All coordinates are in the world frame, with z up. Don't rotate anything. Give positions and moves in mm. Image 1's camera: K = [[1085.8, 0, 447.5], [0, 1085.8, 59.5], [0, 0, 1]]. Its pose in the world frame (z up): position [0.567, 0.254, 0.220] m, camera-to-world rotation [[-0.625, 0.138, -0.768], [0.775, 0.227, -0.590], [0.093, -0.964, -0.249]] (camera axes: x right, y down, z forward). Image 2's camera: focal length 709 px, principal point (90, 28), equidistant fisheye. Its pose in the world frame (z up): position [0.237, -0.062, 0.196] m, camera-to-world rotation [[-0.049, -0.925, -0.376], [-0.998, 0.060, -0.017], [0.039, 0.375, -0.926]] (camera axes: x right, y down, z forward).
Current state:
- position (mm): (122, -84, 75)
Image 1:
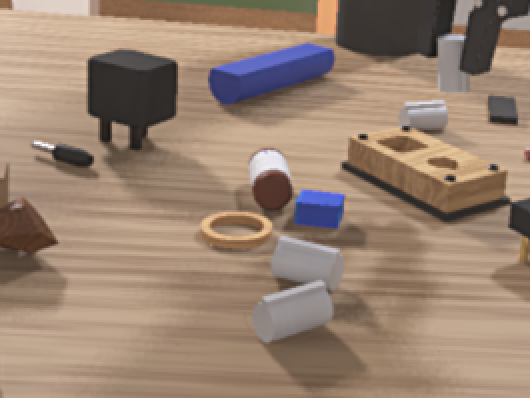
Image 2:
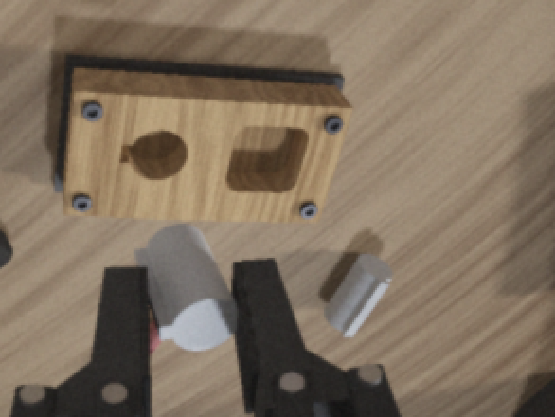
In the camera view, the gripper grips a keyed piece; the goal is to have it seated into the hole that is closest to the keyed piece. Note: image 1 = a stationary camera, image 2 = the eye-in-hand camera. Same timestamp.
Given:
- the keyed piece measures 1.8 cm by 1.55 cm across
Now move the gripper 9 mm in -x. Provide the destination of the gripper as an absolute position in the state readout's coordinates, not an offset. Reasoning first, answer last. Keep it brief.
Now at (122, -84, 75)
Move by (-9, 0, 0)
x: 122 - 9 = 113
y: -84 + 0 = -84
z: 75 + 0 = 75
Final answer: (113, -84, 75)
